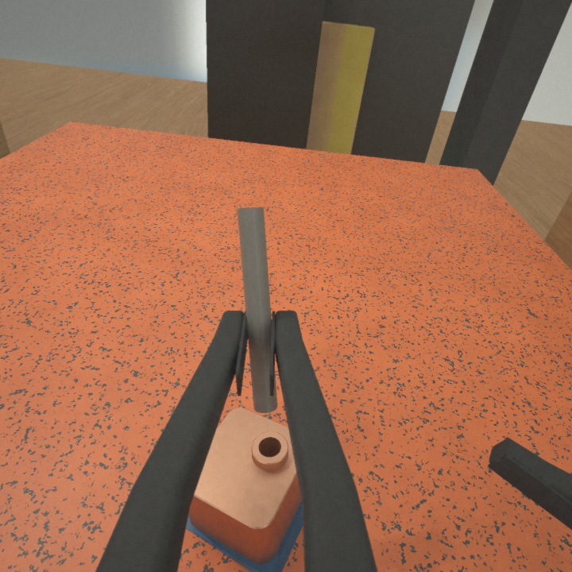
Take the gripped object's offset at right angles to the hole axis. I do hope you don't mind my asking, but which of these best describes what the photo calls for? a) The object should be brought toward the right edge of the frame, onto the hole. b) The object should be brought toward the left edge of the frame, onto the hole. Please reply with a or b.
a
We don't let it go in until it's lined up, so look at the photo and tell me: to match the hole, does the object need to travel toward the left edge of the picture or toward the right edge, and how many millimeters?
Toward the right edge, 1.0 mm
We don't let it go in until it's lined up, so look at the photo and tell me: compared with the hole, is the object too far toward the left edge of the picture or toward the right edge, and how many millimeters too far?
Toward the left edge, 1.0 mm
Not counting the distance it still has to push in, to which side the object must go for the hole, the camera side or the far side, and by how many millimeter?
To the far side, 4.3 mm.
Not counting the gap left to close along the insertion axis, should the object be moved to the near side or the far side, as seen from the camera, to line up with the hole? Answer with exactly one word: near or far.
far
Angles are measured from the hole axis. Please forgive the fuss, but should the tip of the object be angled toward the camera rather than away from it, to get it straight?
No
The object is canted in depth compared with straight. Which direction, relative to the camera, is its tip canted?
Toward the camera
